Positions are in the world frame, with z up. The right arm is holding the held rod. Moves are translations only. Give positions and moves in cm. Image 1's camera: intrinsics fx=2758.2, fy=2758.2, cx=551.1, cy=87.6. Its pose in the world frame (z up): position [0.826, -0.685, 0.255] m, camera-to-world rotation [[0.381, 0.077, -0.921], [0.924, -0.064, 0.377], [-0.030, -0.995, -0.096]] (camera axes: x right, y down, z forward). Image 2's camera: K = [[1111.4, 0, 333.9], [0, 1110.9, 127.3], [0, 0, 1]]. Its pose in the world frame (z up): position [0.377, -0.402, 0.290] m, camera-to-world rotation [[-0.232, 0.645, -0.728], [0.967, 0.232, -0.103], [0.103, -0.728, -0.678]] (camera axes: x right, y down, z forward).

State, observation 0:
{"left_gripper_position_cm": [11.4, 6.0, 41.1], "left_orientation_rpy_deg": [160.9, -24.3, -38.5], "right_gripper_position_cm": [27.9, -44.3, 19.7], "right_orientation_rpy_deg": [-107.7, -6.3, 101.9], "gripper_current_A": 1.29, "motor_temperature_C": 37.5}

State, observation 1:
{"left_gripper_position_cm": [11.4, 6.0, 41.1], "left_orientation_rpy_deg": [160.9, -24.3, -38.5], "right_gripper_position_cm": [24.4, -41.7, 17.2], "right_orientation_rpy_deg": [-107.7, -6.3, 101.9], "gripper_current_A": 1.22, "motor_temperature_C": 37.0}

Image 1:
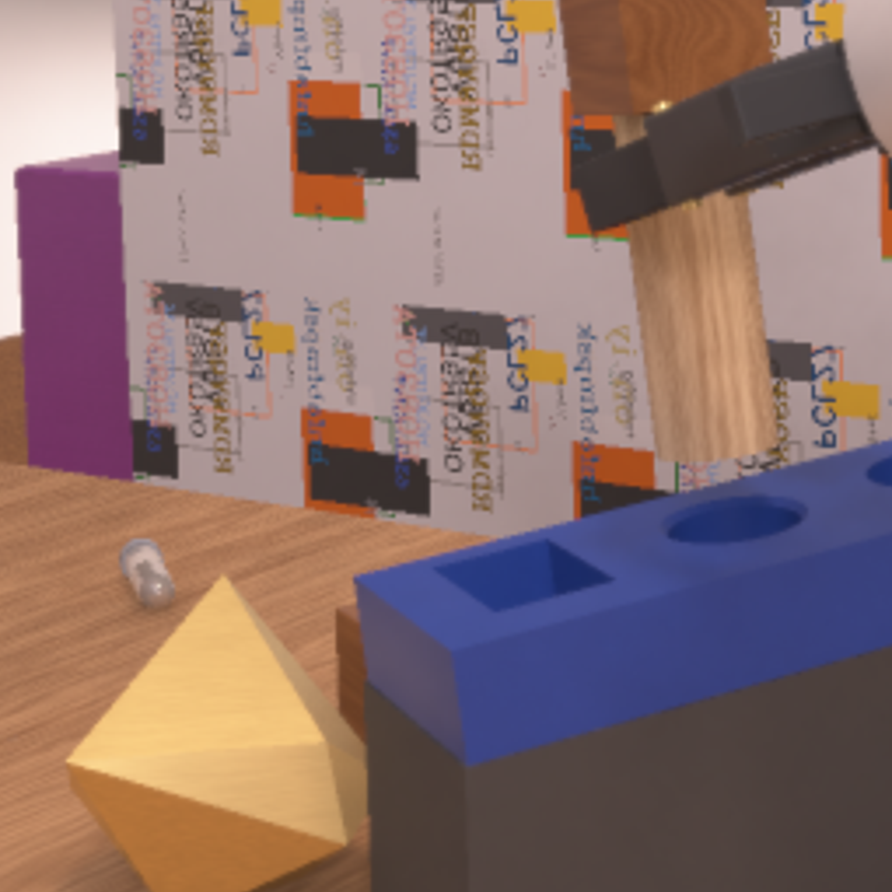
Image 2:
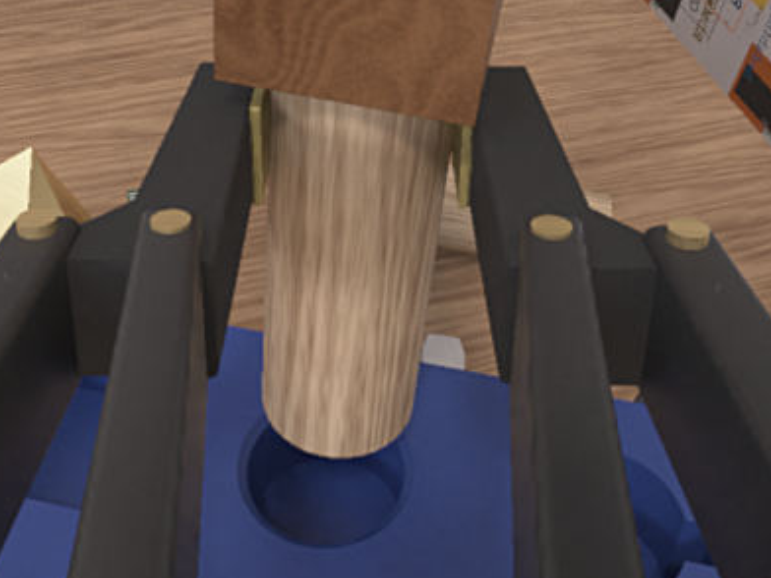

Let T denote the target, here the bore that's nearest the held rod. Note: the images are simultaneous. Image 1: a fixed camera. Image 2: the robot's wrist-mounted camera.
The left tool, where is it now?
[11.4, 6.0, 41.1]
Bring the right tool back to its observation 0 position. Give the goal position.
[27.9, -44.3, 19.7]
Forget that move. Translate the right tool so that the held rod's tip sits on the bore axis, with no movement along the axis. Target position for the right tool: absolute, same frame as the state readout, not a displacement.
[25.0, -41.8, 17.2]
